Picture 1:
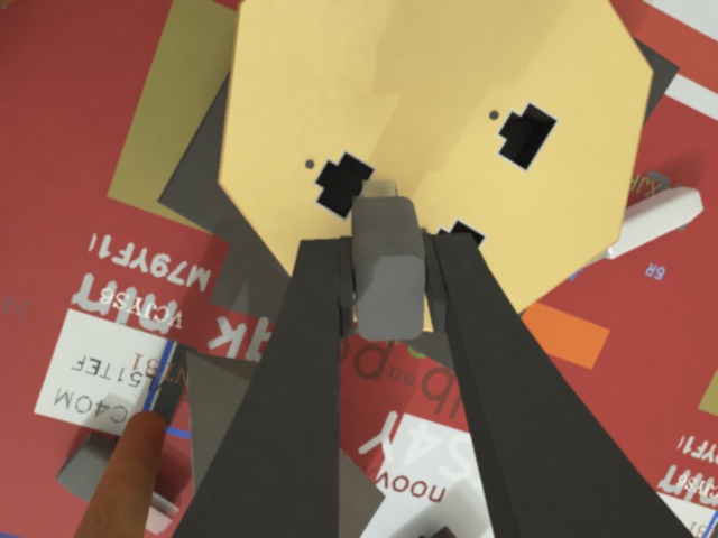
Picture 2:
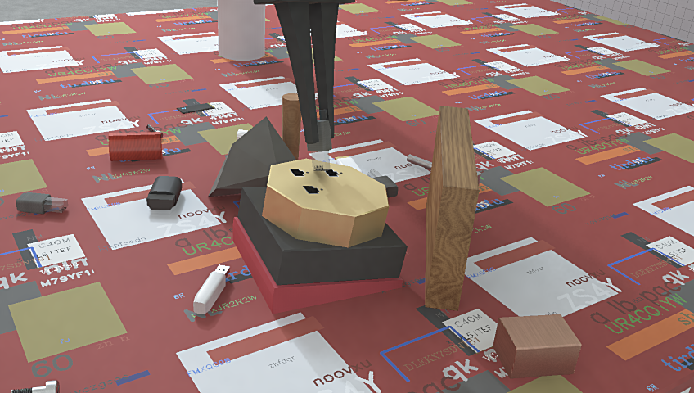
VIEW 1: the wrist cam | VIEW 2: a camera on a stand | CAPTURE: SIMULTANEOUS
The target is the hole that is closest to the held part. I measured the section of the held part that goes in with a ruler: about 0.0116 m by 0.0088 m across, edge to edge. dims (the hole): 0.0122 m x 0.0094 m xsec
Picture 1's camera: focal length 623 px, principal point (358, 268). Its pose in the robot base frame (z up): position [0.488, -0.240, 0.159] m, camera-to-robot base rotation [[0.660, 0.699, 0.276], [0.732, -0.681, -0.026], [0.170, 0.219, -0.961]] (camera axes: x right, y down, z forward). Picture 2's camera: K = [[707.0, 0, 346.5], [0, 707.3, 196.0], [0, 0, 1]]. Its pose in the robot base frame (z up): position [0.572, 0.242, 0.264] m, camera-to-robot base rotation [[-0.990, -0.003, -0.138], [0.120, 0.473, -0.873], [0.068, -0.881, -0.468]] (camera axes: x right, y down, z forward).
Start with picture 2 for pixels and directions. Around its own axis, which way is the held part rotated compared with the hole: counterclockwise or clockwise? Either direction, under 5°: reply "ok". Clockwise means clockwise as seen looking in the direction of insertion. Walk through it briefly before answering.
Across its tip, its midline runs from (315, 170) to (328, 170)
Matched to the hole, that would run from (318, 169) to (324, 171)
So it's rolled about 33° counterclockwise
Final answer: Counterclockwise

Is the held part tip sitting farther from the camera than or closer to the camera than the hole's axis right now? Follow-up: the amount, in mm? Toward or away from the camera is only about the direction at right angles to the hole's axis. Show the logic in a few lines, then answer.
Tip at (321, 170), hole at (330, 173)
Gap along the axis ≈ 2.2 mm
Pushed straight in, it lands at (321, 173)
Its miss has a component of 1.9 px closer to the camera
Scale that way ≈ 0.51 px/mm
Offset = 1.9 / 0.51 = 3.7 mm
Final answer: Closer, 3.7 mm

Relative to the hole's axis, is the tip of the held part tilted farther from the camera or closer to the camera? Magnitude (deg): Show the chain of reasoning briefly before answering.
If it were straight, the held part would be seen about 68° from end-on
It's seen about 81° from end-on
Its back end leans 81 - 68 = 13° farther from the camera, so its tip points closer to the camera
Final answer: Closer, 13°

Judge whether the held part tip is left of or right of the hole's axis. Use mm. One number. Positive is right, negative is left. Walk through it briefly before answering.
Tip at (321, 170), hole at (330, 173)
Gap along the axis ≈ 2.2 mm
Pushed straight in, it lands at (321, 173)
Its miss has a component of 9.6 px left
Scale that way ≈ 1.33 px/mm
Offset = 9.6 / 1.33 = 7.2 mm
Final answer: -7.2

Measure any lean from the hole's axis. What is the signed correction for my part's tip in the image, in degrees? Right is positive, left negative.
-17°

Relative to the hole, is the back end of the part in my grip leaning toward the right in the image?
No
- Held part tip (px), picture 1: (379, 205)
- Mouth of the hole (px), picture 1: (345, 185)
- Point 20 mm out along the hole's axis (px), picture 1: (347, 187)
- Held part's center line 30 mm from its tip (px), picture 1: (388, 277)
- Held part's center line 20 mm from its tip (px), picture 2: (319, 143)
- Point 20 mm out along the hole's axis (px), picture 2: (336, 148)
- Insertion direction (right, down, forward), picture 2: [-0.20, 0.89, 0.41]
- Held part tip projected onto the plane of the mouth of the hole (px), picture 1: (378, 205)
